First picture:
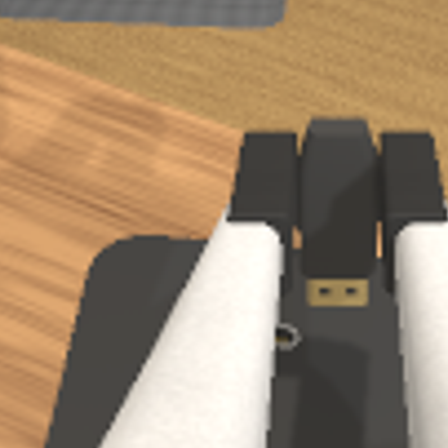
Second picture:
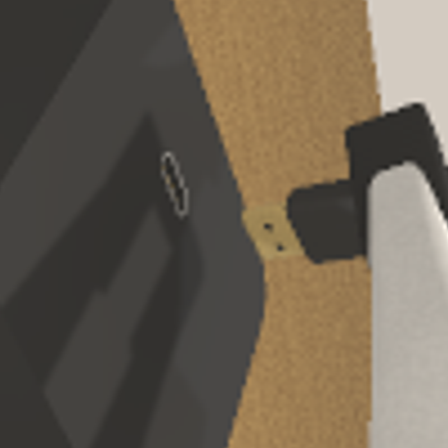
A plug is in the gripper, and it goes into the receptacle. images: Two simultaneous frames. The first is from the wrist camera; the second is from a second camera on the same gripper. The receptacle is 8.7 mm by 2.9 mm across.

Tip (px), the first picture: [338, 301]
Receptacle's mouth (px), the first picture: [265, 335]
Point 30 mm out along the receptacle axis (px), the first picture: [290, 178]
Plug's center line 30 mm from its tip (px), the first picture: [338, 136]
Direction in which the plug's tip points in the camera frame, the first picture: [0.00, 0.83, 0.56]
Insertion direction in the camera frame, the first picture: [-0.14, 0.83, 0.55]
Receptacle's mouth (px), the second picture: [175, 184]
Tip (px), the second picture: [253, 234]
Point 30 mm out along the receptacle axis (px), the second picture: [400, 169]
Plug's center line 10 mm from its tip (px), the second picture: [322, 223]
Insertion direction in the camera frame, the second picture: [-0.94, 0.09, 0.32]
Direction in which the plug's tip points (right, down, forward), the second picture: [-0.89, 0.20, 0.40]
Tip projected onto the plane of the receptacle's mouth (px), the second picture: [195, 237]
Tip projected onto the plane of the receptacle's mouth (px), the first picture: [329, 341]
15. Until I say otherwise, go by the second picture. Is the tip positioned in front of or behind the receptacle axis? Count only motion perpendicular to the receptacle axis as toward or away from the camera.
Behind
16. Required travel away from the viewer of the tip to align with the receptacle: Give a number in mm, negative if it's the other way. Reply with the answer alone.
-6.0
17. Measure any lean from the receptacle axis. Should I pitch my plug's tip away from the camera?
No.
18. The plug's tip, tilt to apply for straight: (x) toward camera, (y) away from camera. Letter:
x
